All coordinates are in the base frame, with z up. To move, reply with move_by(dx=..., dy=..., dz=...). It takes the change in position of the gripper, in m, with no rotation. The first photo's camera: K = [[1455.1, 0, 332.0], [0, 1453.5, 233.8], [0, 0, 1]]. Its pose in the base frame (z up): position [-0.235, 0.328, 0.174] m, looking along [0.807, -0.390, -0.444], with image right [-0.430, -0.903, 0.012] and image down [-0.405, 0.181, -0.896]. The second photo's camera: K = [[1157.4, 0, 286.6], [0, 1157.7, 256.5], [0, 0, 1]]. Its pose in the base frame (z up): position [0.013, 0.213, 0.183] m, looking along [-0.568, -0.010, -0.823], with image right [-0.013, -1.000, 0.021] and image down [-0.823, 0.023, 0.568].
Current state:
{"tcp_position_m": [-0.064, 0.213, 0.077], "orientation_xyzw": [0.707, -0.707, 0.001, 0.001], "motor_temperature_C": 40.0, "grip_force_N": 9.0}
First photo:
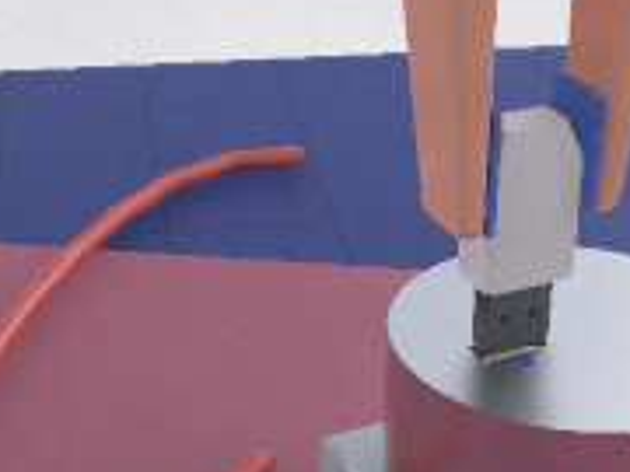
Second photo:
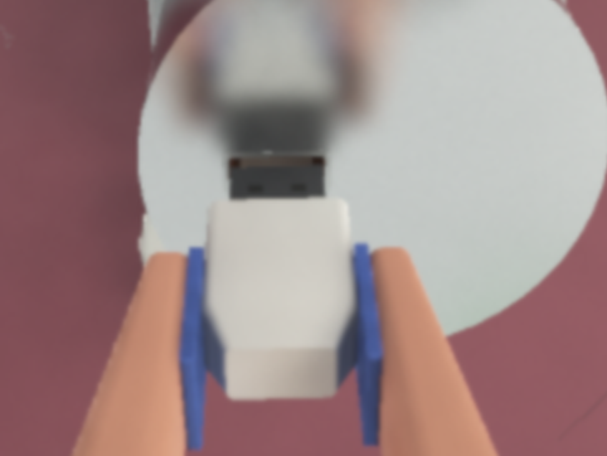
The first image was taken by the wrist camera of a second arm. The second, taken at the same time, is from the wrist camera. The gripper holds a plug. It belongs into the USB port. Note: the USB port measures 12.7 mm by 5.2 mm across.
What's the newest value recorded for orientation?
[0.707, -0.707, 0.001, 0.001]

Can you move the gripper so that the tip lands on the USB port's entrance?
move_by(dx=0.000, dy=0.000, dz=-0.001)

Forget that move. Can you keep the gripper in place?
move_by(dx=0.000, dy=0.000, dz=0.000)
